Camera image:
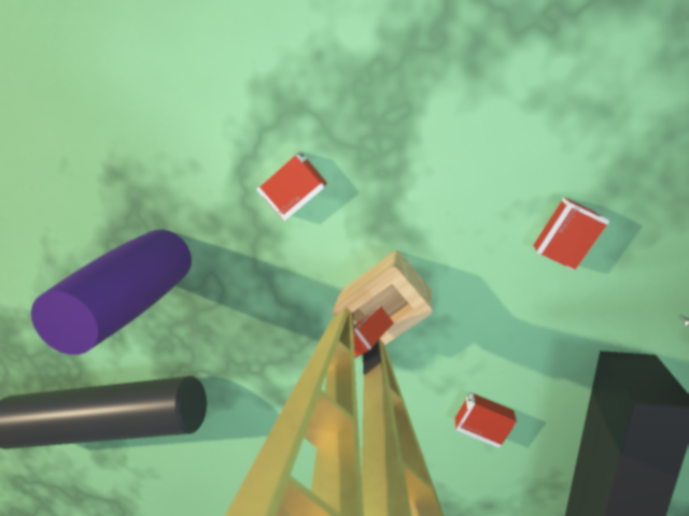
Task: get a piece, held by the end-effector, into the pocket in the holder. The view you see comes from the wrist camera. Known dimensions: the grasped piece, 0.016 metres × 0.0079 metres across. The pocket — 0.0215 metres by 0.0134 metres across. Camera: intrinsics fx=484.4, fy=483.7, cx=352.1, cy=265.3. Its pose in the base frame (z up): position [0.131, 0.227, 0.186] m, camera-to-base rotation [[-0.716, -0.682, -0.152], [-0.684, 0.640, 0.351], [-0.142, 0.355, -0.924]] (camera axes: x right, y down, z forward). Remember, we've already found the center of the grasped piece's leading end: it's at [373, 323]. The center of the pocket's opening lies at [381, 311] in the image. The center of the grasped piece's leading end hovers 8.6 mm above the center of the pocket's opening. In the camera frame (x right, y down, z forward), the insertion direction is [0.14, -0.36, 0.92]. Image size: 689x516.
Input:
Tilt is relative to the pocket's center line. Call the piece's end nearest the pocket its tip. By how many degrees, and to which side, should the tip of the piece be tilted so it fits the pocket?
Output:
19° to the left
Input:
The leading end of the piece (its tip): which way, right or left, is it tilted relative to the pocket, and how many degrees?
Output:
Right, 19°
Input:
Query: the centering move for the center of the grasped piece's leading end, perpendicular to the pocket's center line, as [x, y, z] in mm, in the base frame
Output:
[-1.0, -2.1, 0.0]
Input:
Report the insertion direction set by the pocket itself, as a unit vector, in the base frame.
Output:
[0.00, 0.00, -1.00]
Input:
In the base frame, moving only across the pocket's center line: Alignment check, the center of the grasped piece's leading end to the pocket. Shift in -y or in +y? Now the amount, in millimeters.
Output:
2 mm -y
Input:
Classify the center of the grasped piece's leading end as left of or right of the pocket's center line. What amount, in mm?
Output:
2 mm left
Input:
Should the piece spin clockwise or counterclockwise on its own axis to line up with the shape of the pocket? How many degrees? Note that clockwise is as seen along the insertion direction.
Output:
2° clockwise
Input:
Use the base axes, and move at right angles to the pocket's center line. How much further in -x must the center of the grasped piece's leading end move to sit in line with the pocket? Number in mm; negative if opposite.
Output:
1
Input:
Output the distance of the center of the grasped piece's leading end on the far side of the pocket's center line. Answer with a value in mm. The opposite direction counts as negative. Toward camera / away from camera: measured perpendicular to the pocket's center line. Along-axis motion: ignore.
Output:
1
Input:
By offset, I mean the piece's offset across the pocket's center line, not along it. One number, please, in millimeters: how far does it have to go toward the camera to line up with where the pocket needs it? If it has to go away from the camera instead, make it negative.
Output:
+1 mm
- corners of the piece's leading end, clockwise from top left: [354, 325], [381, 306], [393, 322], [365, 340]
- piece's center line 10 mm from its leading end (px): [361, 335]
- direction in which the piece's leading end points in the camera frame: [0.46, -0.31, 0.83]
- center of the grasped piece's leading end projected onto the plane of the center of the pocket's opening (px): [375, 313]
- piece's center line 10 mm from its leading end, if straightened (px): [370, 337]
